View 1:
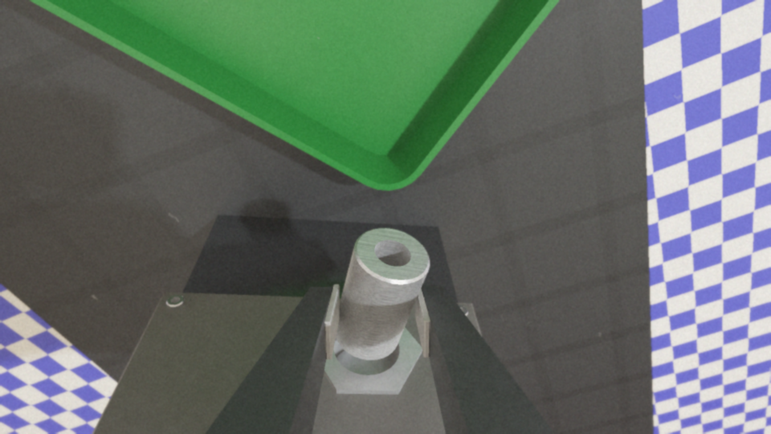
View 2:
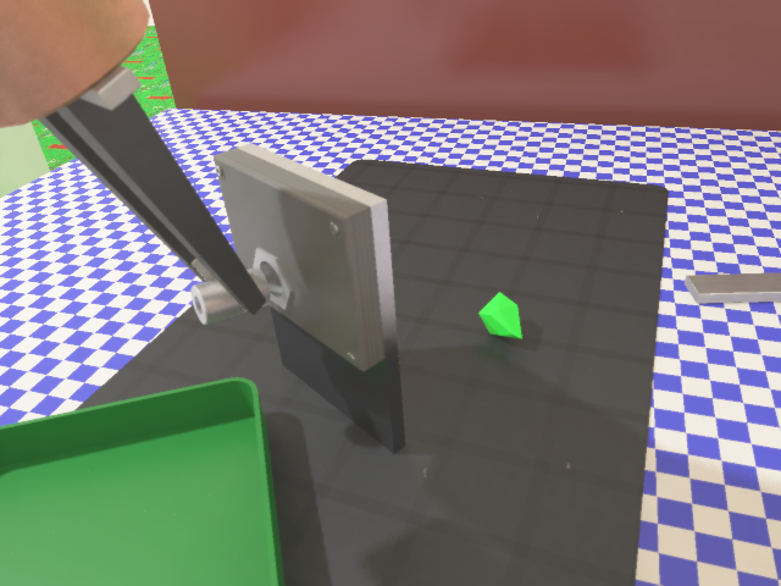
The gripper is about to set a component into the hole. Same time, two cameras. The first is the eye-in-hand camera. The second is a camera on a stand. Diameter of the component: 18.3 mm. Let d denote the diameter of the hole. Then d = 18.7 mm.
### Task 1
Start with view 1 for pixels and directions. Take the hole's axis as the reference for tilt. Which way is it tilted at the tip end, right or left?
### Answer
left
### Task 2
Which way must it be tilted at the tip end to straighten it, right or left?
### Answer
right
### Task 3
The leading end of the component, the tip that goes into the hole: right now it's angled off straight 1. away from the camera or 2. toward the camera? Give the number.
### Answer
1
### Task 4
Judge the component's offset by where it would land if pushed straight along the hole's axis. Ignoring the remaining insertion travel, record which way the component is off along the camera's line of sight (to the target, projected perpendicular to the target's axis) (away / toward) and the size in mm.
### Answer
Away, 1.0 mm
